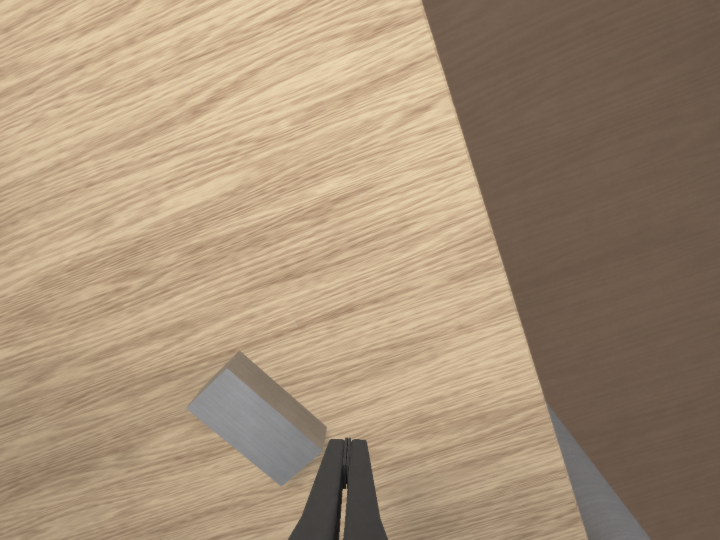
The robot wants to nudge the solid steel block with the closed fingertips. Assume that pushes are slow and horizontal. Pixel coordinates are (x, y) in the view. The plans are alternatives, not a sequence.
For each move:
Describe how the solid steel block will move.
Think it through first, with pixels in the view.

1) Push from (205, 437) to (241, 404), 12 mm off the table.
Center of mass: (260, 418)
Looking along the push, its line passes 17 mm left of the center of mass.
Pushing on the left turns it clockwise.
Answer: It slides, and turns clockwise by about 30° (seen from above).

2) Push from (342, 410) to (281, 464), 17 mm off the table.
Center of mass: (260, 418)
Looking along the push, its line passes 37 mm left of the center of mass.
Pushing on the left turns it clockwise.
Answer: It slides, and turns clockwise by about 40° (seen from above).

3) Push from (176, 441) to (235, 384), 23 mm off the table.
Center of mass: (260, 418)
Looking along the push, its line passes 32 mm left of the center of mass.
Pushing on the left turns it clockwise.
Answer: It slides, and turns clockwise by about 40° (seen from above).

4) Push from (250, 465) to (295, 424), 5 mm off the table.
Center of mass: (260, 418)
Looking along the push, its line passes 25 mm right of the center of mass.
Pushing on the right turns it counterclockwise.
Answer: It slides, and turns counterclockwise by about 40° (seen from above).

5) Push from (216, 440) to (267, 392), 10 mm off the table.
Center of mass: (260, 418)
Looking along the push, its line passes 9 mm left of the center of mass.
Pushing on the left turns it clockwise.
Answer: It slides, and turns clockwise by about 45° (seen from above).

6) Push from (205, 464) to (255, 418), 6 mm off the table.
Center of mass: (260, 418)
The line of the push goes through the center of mass.
That leaves almost no lever to turn it.
Answer: It slides along with almost no turn.
